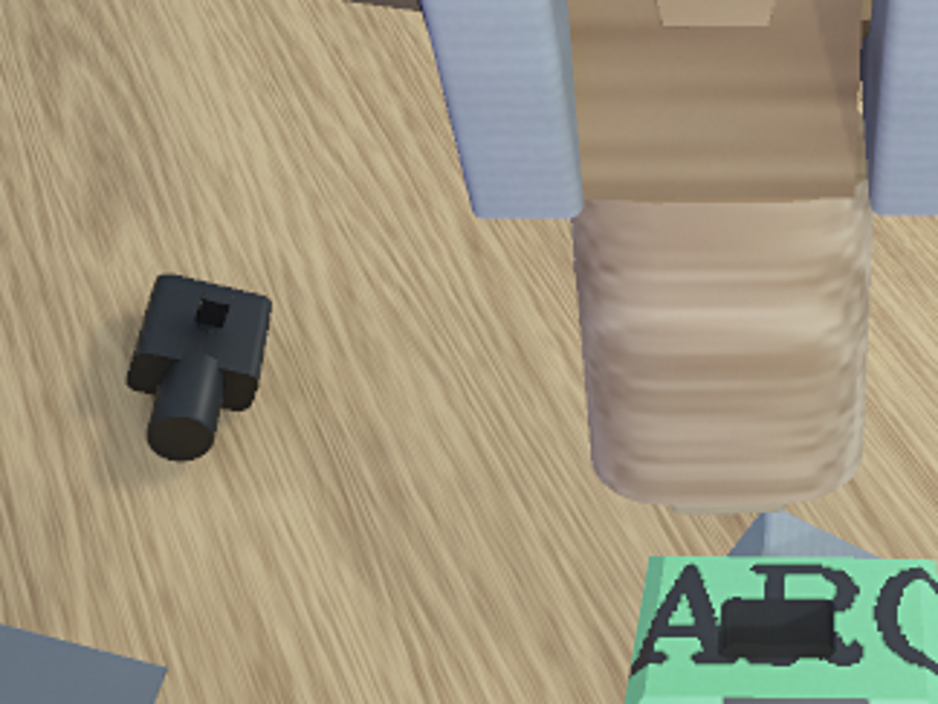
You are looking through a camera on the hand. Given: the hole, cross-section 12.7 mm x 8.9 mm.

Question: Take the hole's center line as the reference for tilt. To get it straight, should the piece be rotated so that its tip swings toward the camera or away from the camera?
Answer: Toward the camera
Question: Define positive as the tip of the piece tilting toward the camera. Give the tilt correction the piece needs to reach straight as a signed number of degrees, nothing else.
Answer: 2
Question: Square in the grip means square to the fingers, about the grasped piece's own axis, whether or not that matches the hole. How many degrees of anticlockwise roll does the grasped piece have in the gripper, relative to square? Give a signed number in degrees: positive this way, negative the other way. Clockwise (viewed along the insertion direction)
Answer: 0
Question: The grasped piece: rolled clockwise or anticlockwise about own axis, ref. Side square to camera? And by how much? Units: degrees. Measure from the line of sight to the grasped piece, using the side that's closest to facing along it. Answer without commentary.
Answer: Clockwise, 2°
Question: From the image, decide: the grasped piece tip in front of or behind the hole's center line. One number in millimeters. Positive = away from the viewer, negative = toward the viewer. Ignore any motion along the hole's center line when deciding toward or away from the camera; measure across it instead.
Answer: 3
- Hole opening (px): (777, 627)
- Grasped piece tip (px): (729, 486)
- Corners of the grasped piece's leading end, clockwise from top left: (674, 460), (784, 459), (785, 512), (671, 514)
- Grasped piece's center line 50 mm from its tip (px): (720, 52)
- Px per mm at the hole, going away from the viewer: 6.9
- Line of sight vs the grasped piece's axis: 48°
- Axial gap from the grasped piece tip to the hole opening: 17 mm
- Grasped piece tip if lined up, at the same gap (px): (775, 505)
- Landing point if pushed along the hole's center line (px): (733, 607)
